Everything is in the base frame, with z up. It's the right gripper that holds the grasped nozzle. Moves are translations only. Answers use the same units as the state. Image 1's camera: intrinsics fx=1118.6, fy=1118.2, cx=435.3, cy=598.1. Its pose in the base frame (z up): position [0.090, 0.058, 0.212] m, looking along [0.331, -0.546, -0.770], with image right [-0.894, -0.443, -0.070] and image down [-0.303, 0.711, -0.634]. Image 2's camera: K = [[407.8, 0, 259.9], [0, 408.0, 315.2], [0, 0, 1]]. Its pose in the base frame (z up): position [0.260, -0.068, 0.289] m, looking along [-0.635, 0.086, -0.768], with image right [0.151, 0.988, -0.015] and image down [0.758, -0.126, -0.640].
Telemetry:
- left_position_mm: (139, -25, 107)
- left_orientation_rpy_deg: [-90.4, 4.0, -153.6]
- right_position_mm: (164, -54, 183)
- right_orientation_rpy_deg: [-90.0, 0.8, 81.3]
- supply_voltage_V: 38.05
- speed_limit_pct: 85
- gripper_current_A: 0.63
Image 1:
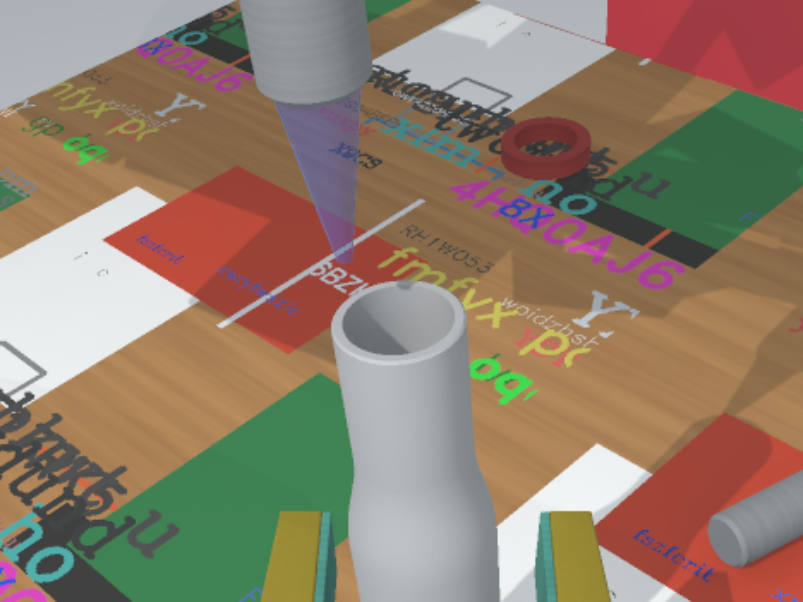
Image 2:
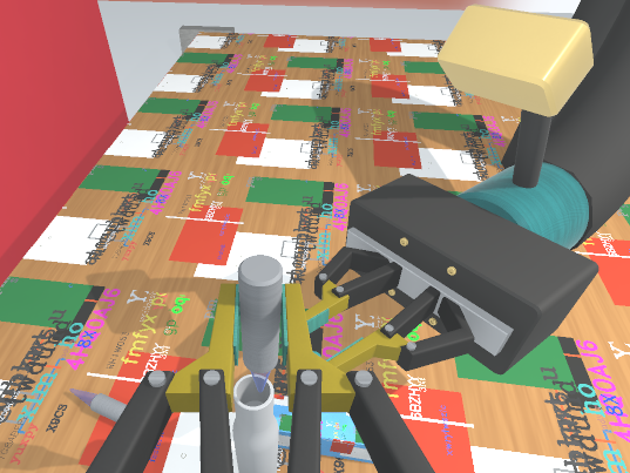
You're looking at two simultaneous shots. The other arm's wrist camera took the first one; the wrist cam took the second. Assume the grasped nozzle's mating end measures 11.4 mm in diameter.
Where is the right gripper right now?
(164, -54, 183)
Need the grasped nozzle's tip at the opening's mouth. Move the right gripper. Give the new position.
(158, -57, 173)
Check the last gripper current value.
0.63 A
